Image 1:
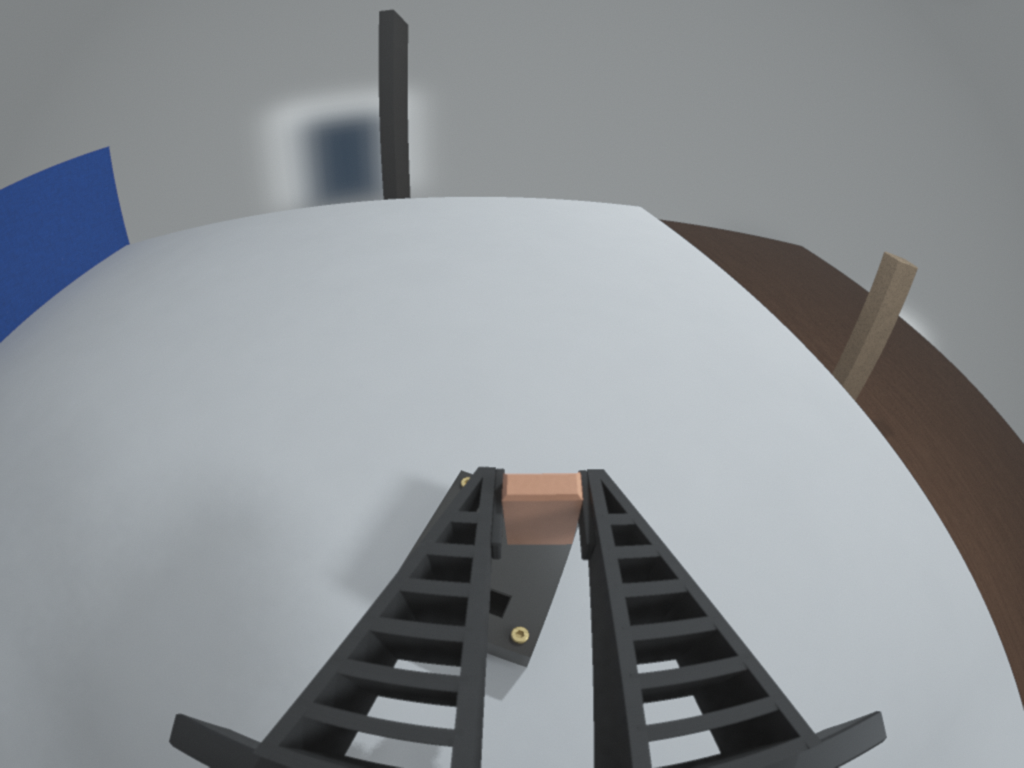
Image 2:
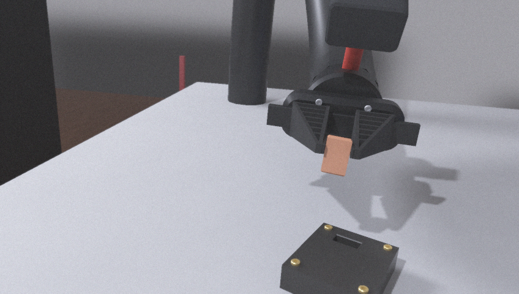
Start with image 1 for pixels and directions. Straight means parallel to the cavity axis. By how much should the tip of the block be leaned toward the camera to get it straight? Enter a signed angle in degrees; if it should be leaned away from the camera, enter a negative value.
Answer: 6°

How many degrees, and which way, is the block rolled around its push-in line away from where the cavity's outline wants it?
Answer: 19° counterclockwise.

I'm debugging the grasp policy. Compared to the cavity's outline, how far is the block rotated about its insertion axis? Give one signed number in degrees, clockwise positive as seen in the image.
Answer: -19°

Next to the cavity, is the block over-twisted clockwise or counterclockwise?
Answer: counterclockwise

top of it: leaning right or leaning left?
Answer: left

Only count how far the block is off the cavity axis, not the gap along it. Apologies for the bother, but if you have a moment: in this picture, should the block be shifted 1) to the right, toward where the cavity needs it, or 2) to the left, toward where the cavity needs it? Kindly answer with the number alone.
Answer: 2
